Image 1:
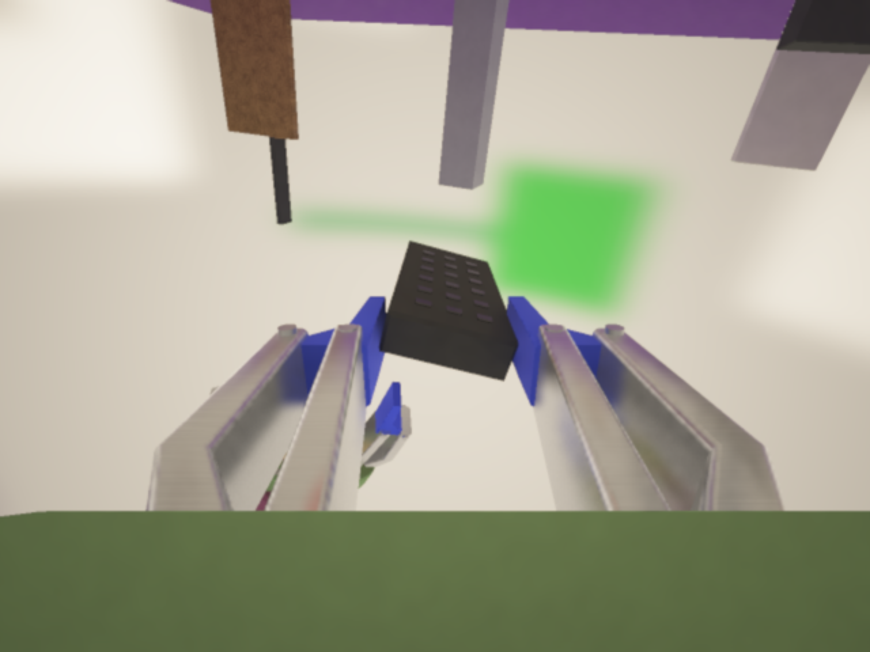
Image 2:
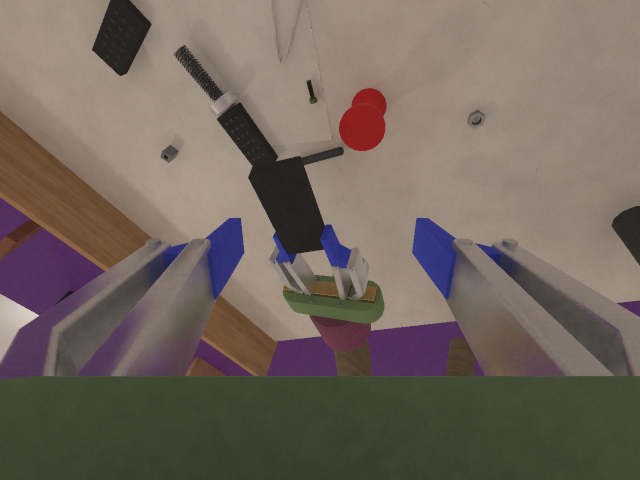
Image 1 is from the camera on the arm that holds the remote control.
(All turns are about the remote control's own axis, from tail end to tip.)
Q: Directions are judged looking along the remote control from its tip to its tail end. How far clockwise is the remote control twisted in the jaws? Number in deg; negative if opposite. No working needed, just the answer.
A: -15.2
